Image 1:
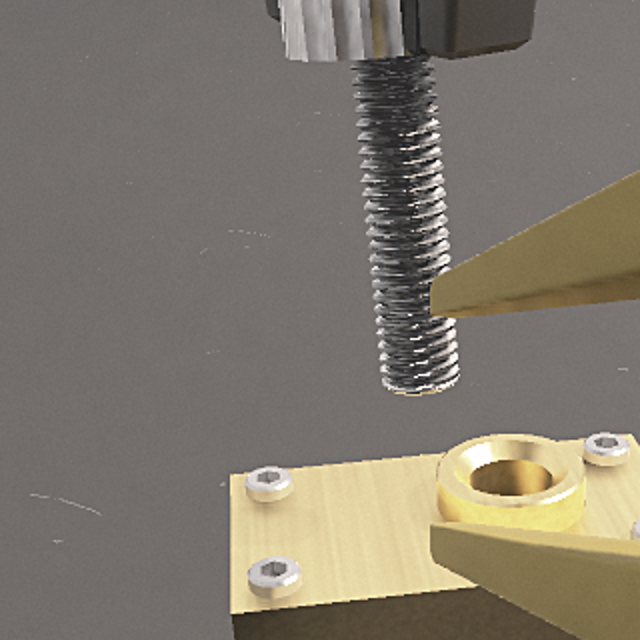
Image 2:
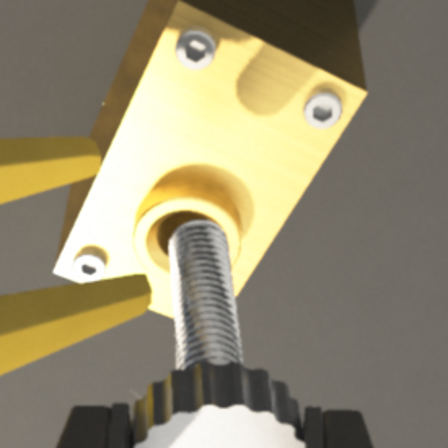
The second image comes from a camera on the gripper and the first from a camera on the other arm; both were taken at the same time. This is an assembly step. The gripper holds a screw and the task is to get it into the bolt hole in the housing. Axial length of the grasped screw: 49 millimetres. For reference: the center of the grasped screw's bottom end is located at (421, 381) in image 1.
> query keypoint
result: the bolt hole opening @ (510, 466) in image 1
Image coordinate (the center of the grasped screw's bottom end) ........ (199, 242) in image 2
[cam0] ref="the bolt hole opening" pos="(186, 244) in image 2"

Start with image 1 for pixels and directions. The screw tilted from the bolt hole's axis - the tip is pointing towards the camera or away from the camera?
Towards

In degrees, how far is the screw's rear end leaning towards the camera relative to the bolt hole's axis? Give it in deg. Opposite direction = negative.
-4

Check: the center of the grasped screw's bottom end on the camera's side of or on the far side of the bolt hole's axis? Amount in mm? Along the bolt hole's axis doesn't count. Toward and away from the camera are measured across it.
Camera's side, 4.6 mm

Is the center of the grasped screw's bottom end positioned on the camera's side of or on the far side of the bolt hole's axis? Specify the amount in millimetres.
Camera's side, 4.6 mm
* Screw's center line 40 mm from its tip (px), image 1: (391, 52)
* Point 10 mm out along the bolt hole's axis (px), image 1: (510, 400)
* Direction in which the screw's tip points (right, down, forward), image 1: [0.09, 0.92, 0.38]
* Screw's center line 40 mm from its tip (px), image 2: (214, 419)
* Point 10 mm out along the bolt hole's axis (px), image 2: (184, 279)
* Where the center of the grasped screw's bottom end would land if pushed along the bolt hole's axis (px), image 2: (201, 189)
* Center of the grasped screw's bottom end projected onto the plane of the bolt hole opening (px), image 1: (425, 485)
